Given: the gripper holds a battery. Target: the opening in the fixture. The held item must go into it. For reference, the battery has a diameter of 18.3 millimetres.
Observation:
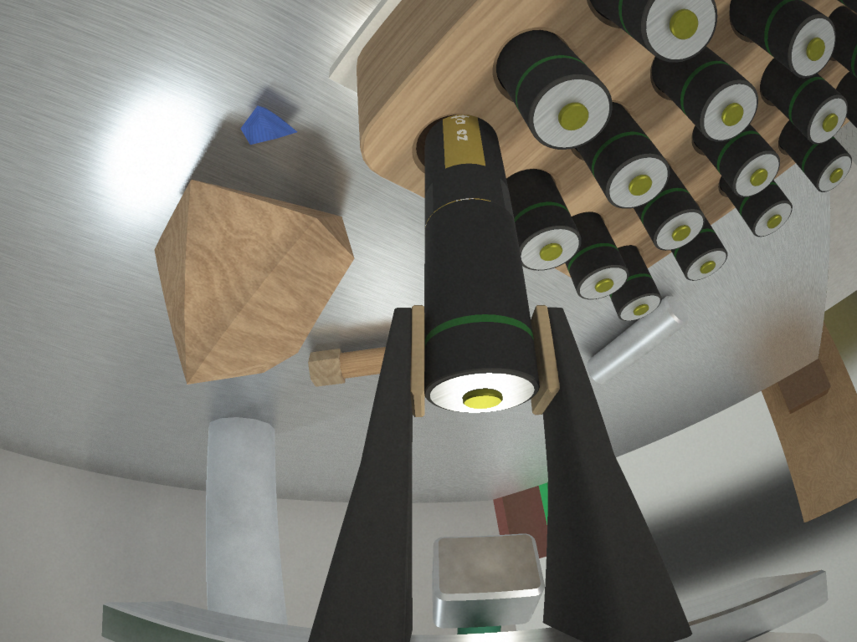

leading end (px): (461, 144)
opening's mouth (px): (453, 148)
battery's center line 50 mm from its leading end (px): (477, 314)
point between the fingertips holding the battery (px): (477, 321)
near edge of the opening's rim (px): (443, 119)
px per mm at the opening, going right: 3.9
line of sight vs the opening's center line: 37°
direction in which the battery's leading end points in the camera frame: [0.00, -0.85, 0.53]
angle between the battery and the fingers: 0°
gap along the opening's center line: 3 mm
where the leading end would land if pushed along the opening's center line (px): (459, 138)
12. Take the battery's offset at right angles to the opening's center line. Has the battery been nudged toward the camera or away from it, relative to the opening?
Toward it
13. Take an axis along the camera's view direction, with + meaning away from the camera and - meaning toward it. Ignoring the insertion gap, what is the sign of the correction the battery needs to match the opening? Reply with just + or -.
+
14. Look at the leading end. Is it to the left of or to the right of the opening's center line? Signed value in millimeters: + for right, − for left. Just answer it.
2
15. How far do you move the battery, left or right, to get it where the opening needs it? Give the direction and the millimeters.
2 mm left
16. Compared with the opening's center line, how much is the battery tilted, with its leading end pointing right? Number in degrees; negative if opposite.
8
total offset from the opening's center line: 3 mm
